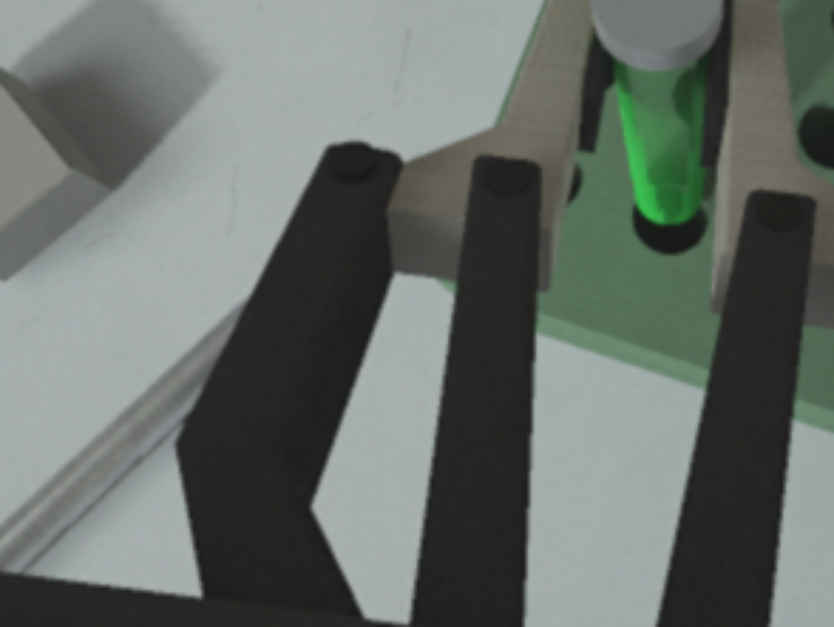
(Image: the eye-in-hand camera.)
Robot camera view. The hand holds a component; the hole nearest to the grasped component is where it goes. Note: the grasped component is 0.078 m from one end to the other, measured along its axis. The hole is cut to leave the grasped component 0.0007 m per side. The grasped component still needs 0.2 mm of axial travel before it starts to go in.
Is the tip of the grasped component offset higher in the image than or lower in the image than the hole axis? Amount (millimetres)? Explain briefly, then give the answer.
Bottom at (669, 191), hole at (670, 216)
Gap along the axis ≈ 0.2 mm
Pushed straight in, it lands at (669, 192)
Its miss has a component of 24.7 px up in the image
Scale that way ≈ 5.61 px/mm
Offset = 24.7 / 5.61 = 4.4 mm
Answer: Higher, 4.4 mm
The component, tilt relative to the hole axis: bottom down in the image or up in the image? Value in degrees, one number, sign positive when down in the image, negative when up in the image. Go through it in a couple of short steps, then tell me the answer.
Bottom at (669, 191)
50 mm back along its center line: (662, 85)
If it were straight, that would be at (661, 90)
The difference has a component of 5.0 px up in the image
At about 7.11 px/mm, that's 5.0 / 7.11 = 0.7 mm
Its top leans asin(0.7 / 50) = 1° that way, so its bottom points down in the image
Answer: +1
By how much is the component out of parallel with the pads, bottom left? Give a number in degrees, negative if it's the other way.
-4
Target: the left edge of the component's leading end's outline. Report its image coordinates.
(638, 192)
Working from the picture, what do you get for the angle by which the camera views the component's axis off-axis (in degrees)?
16 deg
